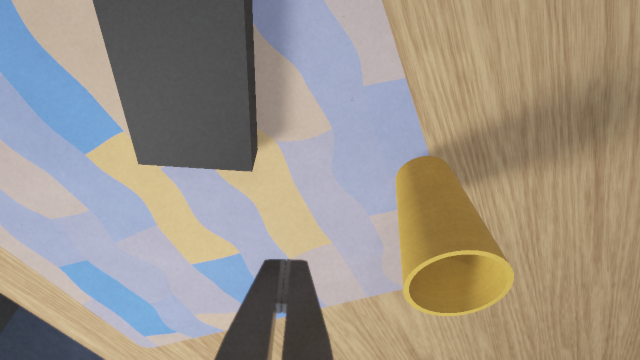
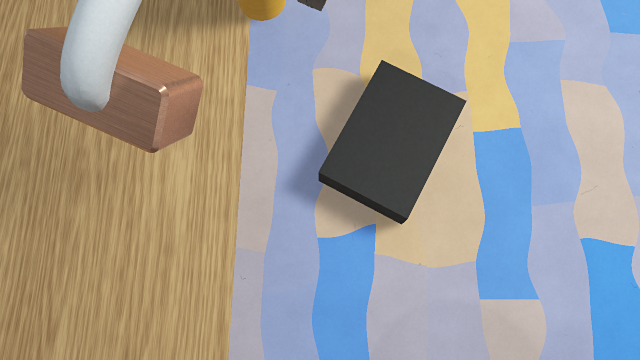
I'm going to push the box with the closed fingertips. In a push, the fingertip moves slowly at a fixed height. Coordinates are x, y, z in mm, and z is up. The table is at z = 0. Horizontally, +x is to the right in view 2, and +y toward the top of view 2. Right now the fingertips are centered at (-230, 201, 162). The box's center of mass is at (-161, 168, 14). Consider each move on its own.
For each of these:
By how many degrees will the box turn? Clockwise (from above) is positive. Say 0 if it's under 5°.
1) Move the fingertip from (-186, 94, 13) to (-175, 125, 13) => 0
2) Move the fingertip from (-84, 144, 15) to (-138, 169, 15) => -9
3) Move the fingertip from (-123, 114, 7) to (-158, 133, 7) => 20
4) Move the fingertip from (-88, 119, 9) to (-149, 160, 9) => 0
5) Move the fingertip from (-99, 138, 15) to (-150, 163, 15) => 0
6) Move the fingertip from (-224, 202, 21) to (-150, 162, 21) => 0
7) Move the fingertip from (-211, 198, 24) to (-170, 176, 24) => 0
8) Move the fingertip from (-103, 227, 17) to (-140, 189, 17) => 0
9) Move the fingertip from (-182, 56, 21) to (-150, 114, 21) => -7
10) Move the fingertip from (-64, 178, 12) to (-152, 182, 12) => -24
